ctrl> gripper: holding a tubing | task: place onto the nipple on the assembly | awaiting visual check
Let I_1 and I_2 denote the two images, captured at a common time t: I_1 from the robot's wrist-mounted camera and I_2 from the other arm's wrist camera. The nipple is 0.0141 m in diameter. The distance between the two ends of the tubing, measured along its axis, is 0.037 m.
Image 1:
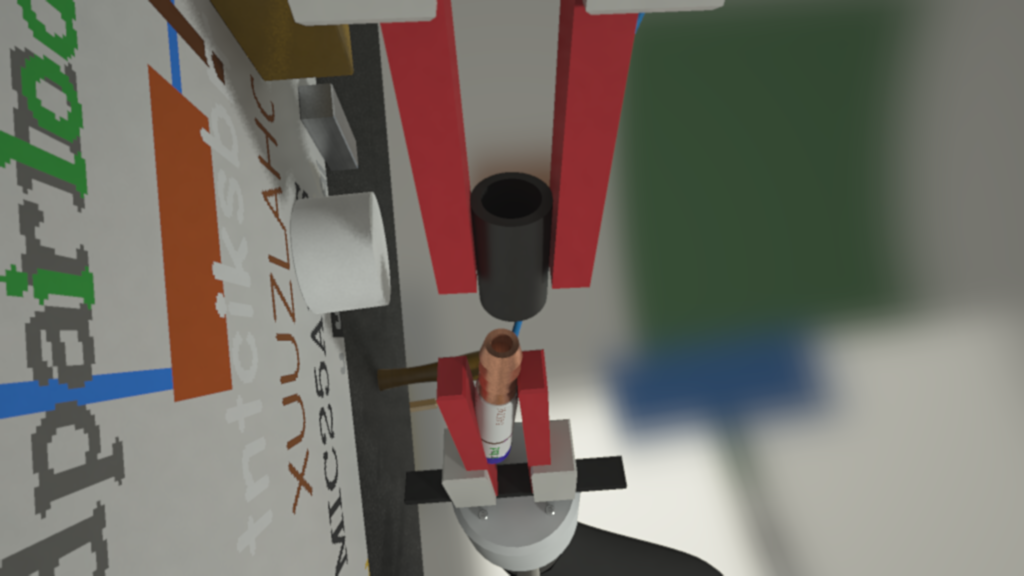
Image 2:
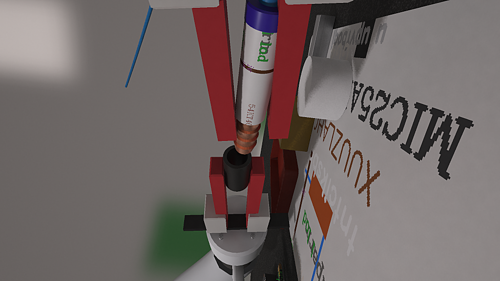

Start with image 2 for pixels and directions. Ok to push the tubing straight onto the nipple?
No. Swing the tubing's rear end 4 deg left and 2 deg towards the camera, pivoting on its leading end. Move the tubing 3.3 mm right and 4.5 mm towards the camera. Then push it straight on.
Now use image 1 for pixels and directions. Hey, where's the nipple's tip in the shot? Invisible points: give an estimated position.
[501, 343]
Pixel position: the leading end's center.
[513, 295]
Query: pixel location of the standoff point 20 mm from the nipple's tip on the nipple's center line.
[505, 305]
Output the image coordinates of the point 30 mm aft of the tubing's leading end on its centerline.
[511, 219]
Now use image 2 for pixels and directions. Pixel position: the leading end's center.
[237, 156]
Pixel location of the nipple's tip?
[244, 146]
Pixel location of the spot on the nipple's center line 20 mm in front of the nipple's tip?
[240, 163]
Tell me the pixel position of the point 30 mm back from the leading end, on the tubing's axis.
[237, 176]
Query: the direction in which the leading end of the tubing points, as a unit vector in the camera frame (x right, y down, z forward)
[0.05, -0.58, -0.82]
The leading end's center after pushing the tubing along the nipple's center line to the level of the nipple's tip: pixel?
[239, 140]
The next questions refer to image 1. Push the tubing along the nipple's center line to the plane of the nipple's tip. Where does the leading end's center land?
[509, 329]
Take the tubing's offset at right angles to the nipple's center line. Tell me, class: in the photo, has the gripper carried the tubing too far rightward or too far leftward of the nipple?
It has carried it too far rightward.
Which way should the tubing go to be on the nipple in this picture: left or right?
left
